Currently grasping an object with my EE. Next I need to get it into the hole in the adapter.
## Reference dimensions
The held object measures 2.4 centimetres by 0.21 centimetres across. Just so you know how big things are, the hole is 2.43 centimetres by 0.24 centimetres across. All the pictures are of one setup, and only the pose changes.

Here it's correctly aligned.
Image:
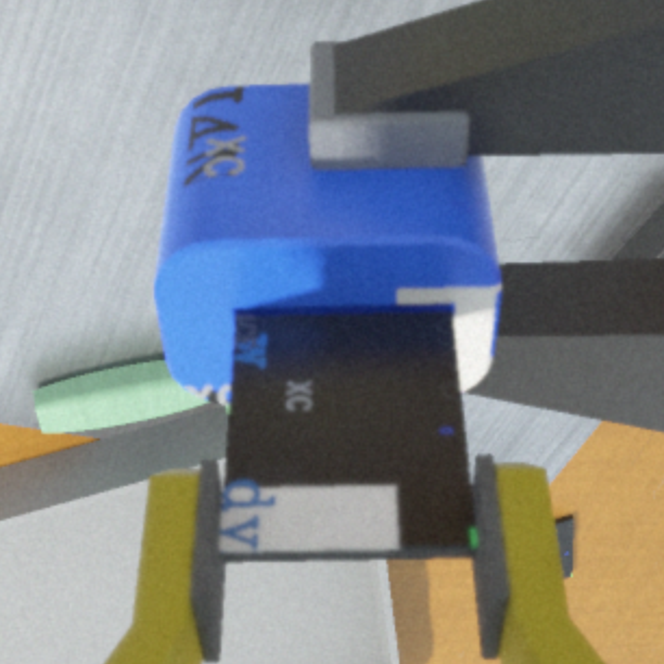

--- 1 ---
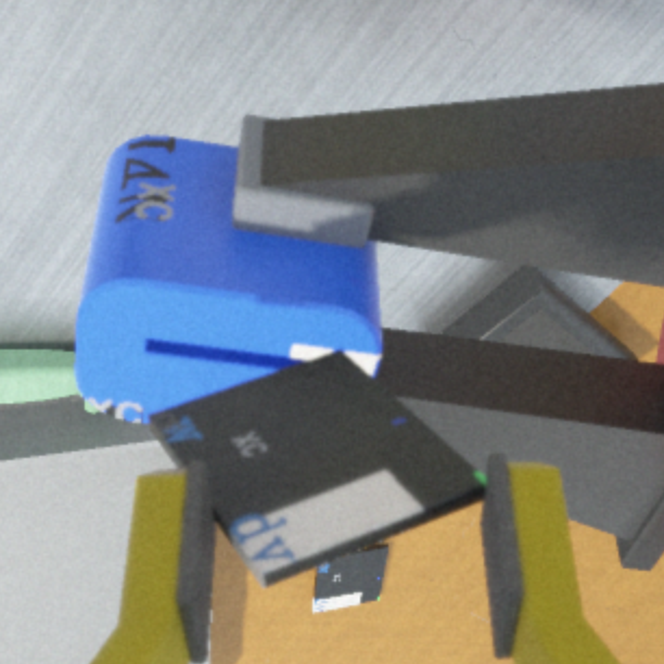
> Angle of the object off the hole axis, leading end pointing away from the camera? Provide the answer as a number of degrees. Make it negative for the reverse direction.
21
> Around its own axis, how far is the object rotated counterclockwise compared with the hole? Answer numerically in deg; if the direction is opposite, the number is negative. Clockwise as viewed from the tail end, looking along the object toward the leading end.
13
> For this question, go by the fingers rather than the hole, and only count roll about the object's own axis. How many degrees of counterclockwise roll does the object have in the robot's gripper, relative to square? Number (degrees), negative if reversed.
5
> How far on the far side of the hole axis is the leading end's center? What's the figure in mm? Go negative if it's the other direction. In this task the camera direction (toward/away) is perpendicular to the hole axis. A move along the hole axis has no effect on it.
-8

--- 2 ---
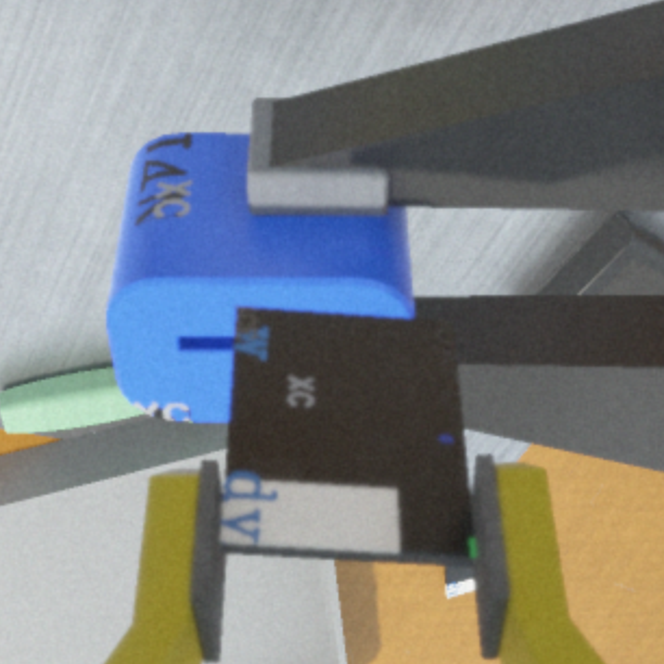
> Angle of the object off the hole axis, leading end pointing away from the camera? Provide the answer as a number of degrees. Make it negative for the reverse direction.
0
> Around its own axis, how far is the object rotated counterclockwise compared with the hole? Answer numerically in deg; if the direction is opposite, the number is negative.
-5
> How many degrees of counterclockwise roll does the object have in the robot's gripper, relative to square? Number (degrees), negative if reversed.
-7
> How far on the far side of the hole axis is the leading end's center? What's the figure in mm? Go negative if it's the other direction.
-13

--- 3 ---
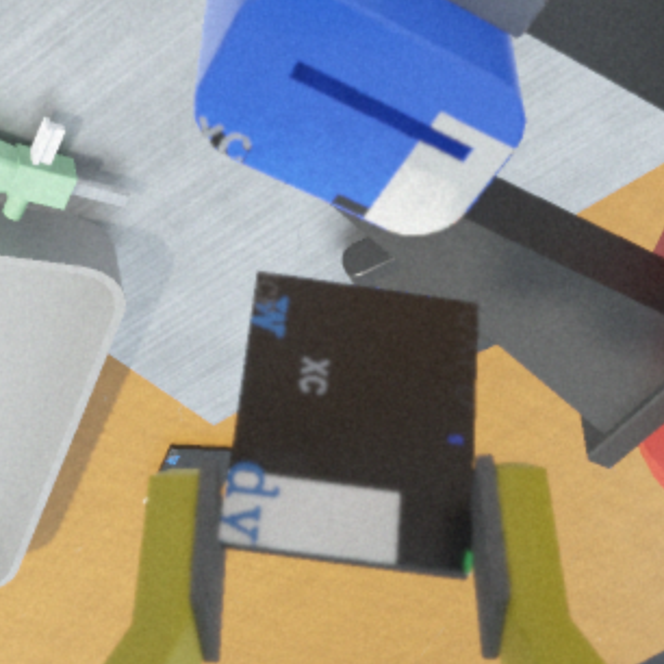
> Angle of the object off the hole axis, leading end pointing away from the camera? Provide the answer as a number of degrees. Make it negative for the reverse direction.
-9
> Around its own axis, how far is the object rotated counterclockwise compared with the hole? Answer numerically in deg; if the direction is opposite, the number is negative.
21
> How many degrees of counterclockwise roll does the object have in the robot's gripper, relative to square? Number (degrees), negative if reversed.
-9
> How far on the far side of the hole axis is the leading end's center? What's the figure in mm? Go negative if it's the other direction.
3

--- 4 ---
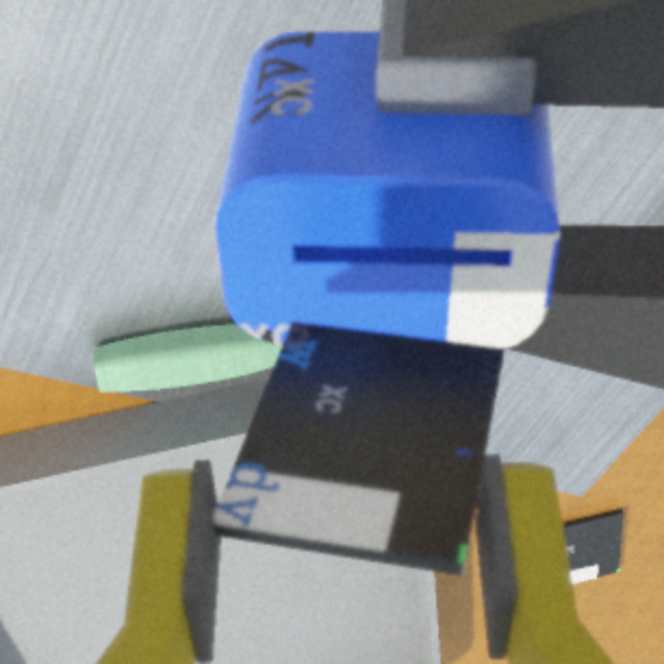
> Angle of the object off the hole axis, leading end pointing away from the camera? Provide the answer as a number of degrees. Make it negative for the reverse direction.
6
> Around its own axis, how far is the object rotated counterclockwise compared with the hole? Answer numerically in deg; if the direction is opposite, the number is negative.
0
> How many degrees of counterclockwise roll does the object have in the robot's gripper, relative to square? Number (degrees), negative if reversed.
-1
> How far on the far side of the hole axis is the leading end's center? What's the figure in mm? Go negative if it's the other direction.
5

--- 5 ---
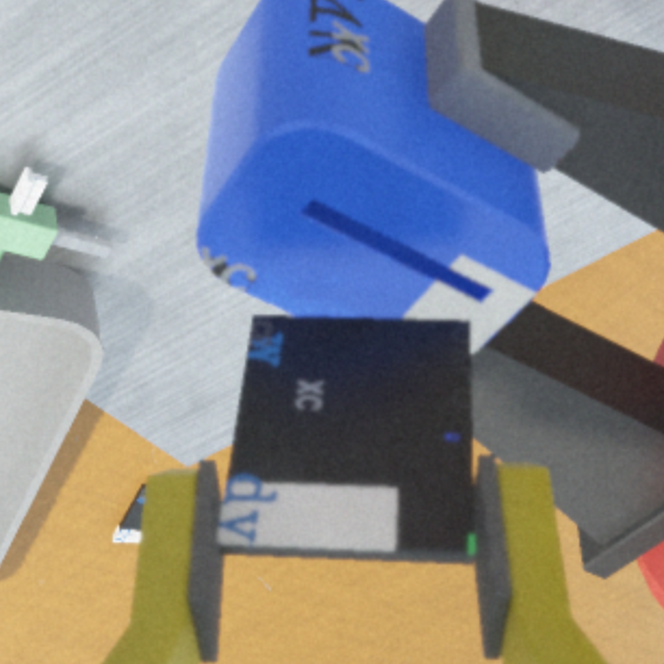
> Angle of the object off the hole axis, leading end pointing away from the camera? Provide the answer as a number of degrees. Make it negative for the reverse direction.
3
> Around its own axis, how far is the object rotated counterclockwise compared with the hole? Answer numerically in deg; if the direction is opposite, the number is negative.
33
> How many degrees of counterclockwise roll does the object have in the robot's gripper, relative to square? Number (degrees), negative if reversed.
0
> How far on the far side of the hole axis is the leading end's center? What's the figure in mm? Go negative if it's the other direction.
4

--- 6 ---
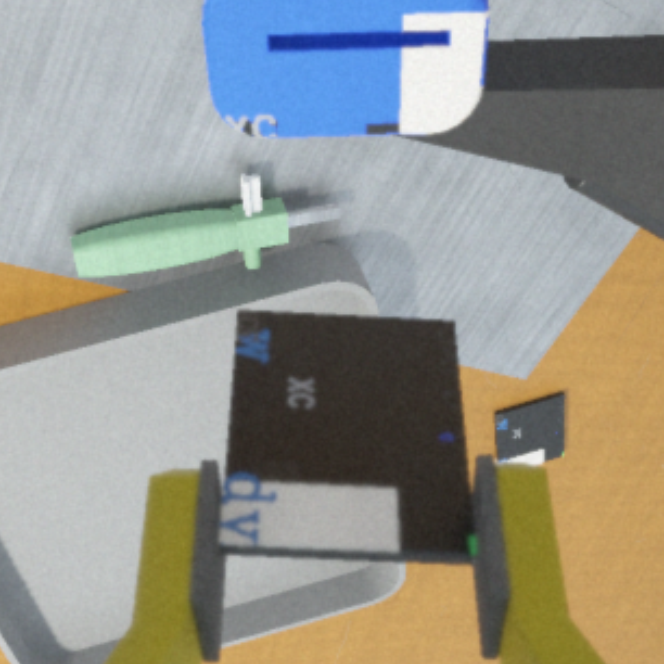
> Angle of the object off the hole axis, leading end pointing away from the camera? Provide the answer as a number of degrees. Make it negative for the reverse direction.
0
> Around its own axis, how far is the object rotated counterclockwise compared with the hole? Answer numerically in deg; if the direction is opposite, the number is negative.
-5
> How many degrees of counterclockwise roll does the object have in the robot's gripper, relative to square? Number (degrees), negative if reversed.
-5
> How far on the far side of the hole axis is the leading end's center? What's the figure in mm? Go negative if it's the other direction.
5

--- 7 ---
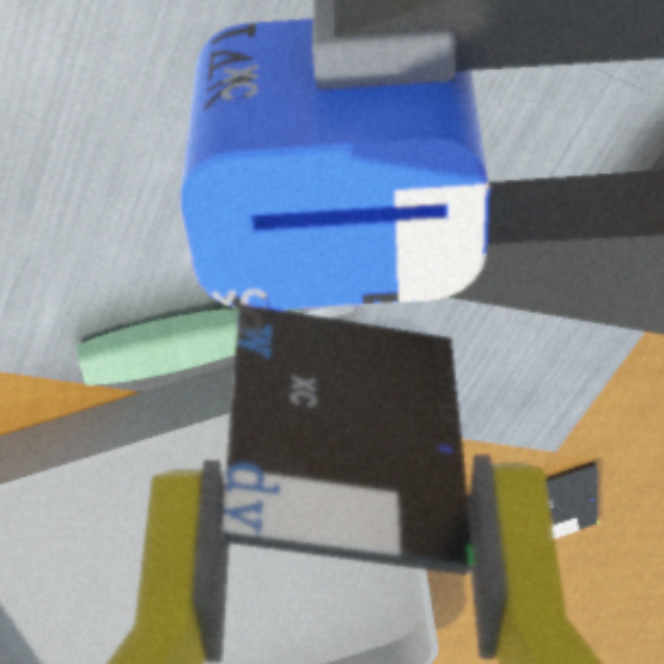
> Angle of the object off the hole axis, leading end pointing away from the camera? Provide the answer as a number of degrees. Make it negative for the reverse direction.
2
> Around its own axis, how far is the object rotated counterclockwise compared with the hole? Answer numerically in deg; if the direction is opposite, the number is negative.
-16
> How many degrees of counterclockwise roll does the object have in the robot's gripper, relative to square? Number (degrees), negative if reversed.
-14
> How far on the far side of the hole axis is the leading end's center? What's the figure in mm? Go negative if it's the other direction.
-2
